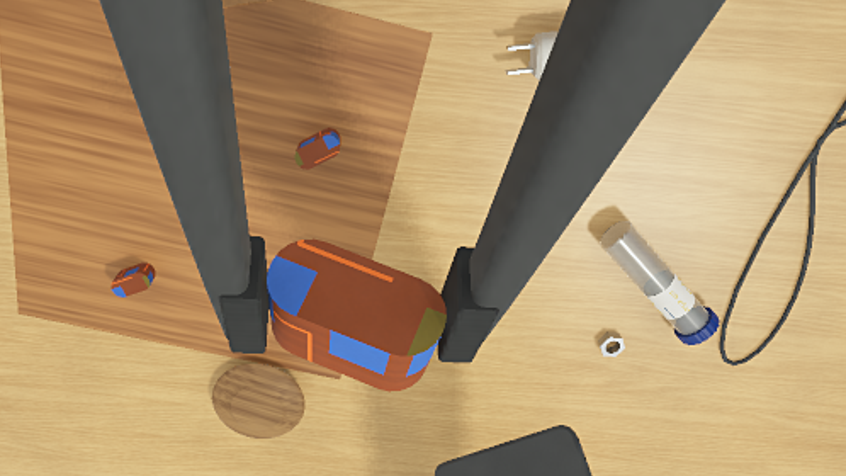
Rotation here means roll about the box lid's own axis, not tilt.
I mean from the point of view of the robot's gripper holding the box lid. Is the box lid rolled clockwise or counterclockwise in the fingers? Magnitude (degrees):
Clockwise, 21.0 degrees

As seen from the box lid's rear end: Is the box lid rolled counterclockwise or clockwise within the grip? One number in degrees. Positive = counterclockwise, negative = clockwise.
-21.0

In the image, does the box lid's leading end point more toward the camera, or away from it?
Away

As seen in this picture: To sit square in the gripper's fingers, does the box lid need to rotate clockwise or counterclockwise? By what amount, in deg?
Counterclockwise, 21.0 degrees

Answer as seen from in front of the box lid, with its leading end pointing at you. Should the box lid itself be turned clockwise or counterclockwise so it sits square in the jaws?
Clockwise
